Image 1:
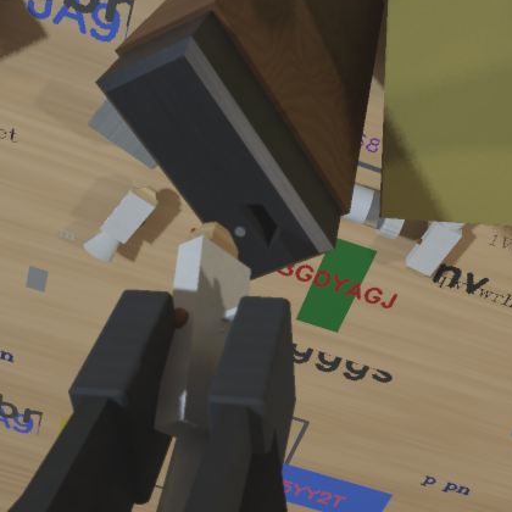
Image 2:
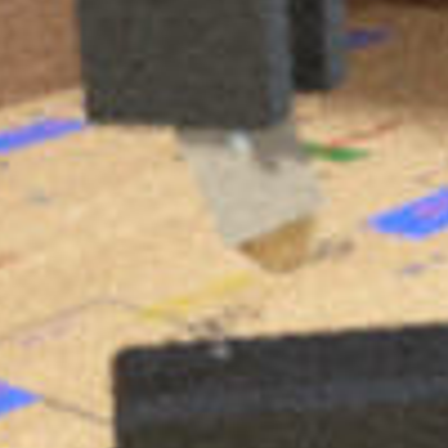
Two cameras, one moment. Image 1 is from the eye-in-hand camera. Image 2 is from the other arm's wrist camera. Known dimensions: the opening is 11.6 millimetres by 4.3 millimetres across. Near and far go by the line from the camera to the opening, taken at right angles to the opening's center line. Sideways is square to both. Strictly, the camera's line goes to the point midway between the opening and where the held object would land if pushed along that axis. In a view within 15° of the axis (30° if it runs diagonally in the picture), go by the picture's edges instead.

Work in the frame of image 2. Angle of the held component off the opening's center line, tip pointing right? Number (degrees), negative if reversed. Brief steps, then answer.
Tip at (294, 265)
10 mm back along its center line: (259, 186)
If it were straight, that would be at (288, 179)
The difference has a component of 29.5 px left
At about 9.06 px/mm, that's 29.5 / 9.06 = 3.3 mm
Its tail end leans asin(3.3 / 10) = 19° that way, so its tip points right
Answer: 19

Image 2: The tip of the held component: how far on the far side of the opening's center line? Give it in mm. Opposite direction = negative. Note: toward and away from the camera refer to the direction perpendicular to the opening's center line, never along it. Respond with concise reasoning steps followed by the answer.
Image 2: tip at (294, 265), opening at (223, 369)
Image 1: tip at (218, 228), opening at (262, 222)
Let g be the gap along the axis, d the offset away from image 2's camera, and s the offset to the right in image 2
s ≈ 8.8 mm
In image 2 it looks 10.9 mm out along the axis: 0.93 g + 0.37 d - 0.01 s = 10.9
In image 1 it looks -6.7 mm across the axis (right is positive): -0.74 d - 0.67 s = -6.7
Solving: g = 11.4 mm, d = 1.1 mm
Answer: 1.1

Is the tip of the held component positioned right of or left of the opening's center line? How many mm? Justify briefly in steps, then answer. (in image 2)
Tip at (294, 265), opening at (223, 369)
Gap along the axis ≈ 11.5 mm
Pushed straight in, it lands at (301, 362)
Its miss has a component of 78.3 px right
Scale that way ≈ 8.9 px/mm
Offset = 78.3 / 8.9 = 8.8 mm
Answer: 8.8 mm right
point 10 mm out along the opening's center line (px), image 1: (250, 258)
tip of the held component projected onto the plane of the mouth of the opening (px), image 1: (235, 188)

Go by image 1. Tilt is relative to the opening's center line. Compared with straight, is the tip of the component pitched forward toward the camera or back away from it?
The tip is pitched forward toward the camera.
